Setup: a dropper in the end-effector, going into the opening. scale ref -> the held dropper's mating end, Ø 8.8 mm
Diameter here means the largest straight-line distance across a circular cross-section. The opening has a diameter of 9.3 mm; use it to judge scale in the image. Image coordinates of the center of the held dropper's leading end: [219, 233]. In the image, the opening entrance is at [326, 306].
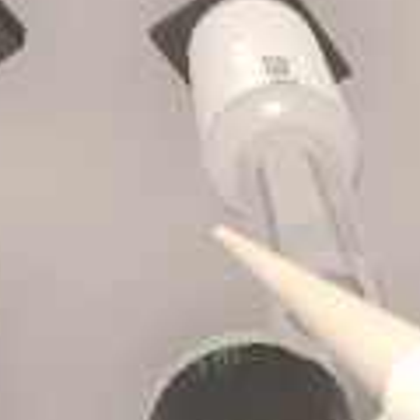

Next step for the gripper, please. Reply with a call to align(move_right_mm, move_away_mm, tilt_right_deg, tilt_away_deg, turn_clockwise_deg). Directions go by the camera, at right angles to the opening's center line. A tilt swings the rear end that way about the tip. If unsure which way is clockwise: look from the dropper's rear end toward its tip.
align(9.8, 12.3, -21, -2, 0)

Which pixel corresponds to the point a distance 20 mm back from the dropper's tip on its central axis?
[301, 292]

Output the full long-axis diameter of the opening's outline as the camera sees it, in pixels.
80 px

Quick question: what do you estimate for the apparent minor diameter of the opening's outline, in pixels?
70 px

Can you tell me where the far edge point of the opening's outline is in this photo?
[334, 340]

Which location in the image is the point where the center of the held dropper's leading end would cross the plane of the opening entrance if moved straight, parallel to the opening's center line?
[219, 228]
